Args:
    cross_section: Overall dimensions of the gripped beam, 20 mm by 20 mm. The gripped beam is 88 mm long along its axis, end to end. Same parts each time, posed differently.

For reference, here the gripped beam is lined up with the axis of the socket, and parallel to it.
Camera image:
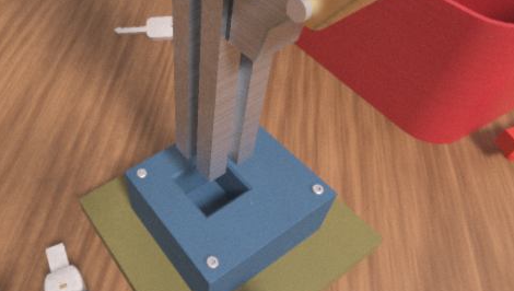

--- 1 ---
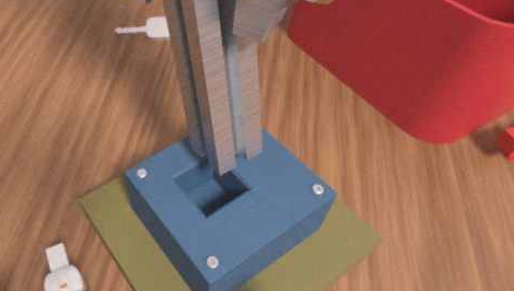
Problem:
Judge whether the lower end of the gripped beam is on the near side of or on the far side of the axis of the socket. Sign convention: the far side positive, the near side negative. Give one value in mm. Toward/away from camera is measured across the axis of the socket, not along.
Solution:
9
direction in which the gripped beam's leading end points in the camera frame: [0.21, 0.75, 0.63]
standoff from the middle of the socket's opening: 12 mm

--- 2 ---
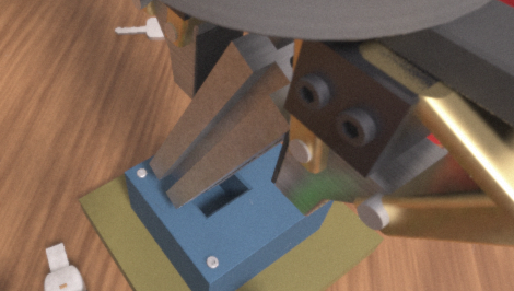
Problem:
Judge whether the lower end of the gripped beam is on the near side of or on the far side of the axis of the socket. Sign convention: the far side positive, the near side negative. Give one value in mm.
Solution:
-4
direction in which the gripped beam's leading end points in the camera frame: [-0.17, 0.34, 0.93]
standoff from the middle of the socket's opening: 11 mm

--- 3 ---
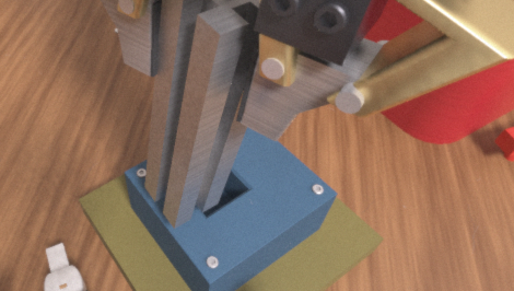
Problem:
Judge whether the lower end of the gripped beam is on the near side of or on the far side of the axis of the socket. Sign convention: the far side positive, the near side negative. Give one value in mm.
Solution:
-12
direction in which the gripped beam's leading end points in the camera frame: [-0.05, 0.61, 0.79]
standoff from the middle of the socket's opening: 9 mm

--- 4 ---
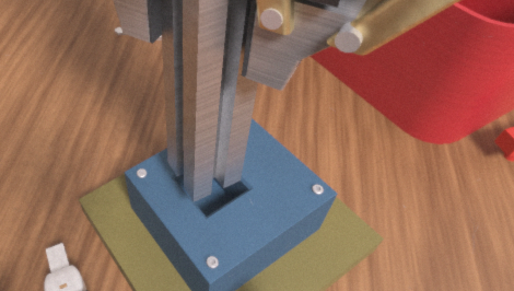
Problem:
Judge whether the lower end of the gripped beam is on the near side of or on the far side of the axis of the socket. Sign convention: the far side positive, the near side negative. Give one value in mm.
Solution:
-4
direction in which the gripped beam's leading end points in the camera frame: [0.07, 0.64, 0.76]
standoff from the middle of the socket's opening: 13 mm

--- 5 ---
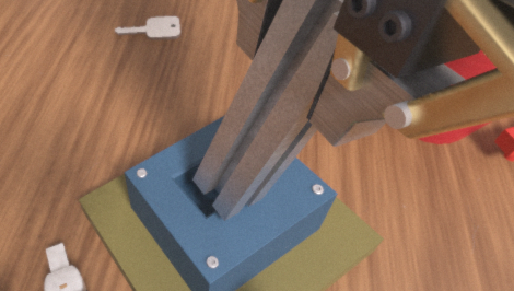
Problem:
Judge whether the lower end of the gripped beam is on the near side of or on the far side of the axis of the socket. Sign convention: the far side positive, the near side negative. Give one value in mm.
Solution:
-5
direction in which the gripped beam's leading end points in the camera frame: [-0.18, 0.61, 0.77]
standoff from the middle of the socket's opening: 5 mm

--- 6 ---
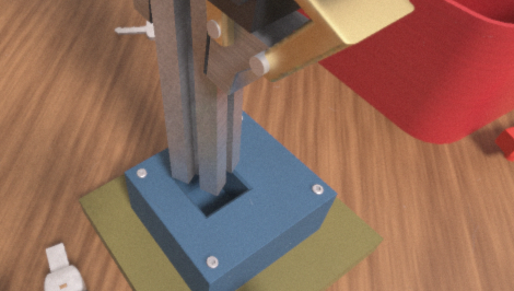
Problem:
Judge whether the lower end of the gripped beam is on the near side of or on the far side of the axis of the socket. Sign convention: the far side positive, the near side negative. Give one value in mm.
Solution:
3
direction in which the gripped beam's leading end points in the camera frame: [0.12, 0.70, 0.71]
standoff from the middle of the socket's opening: 6 mm

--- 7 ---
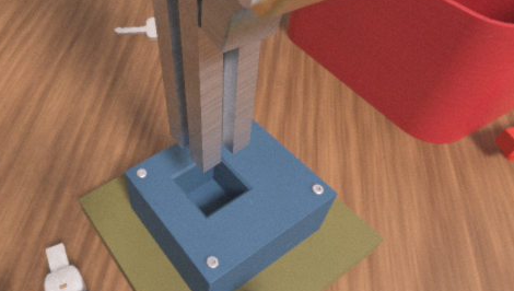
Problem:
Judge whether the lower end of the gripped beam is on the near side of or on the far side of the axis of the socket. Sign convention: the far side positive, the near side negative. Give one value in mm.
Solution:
0
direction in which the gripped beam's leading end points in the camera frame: [0.13, 0.60, 0.79]
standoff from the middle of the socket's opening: 28 mm
